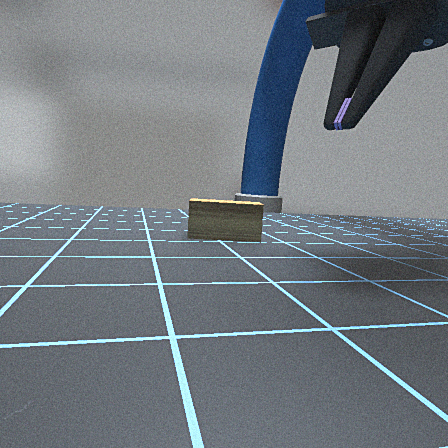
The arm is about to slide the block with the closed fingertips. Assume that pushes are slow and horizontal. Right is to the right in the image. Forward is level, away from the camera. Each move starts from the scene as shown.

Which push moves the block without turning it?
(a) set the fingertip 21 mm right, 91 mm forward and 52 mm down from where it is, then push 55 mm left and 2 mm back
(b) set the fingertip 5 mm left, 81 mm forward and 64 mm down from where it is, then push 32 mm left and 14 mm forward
(b)

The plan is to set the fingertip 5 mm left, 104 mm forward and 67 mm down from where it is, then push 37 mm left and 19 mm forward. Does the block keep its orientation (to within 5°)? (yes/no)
no

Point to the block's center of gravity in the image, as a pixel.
[224, 219]

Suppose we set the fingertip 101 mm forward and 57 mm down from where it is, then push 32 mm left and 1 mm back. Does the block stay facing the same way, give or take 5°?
Yes

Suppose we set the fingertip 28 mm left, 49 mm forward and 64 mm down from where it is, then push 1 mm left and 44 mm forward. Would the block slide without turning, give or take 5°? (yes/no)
no

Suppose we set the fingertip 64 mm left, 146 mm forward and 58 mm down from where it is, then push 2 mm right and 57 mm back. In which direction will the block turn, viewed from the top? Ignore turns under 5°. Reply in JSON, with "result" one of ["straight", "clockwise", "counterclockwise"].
{"result": "counterclockwise"}

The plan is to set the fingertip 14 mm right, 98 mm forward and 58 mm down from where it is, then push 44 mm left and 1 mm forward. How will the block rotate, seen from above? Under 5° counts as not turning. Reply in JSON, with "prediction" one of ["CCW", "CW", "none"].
{"prediction": "none"}

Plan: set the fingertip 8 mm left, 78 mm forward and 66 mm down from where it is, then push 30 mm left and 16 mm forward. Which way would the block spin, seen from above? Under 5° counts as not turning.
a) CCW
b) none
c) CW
b

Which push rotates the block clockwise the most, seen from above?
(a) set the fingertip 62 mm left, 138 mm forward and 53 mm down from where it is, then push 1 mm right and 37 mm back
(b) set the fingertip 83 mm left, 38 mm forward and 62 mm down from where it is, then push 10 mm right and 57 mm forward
(b)
